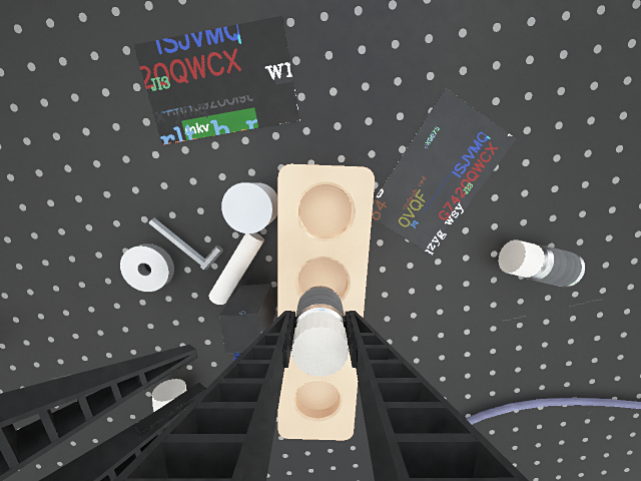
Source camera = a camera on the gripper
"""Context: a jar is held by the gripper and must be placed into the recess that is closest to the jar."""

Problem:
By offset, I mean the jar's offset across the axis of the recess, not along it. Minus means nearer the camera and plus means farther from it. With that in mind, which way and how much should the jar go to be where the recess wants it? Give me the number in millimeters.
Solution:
-6.6 mm
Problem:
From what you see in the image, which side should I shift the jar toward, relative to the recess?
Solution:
The right
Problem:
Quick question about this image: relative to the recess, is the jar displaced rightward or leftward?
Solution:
It's displaced leftward.
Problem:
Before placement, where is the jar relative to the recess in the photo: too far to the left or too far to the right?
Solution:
It's too far to the left.
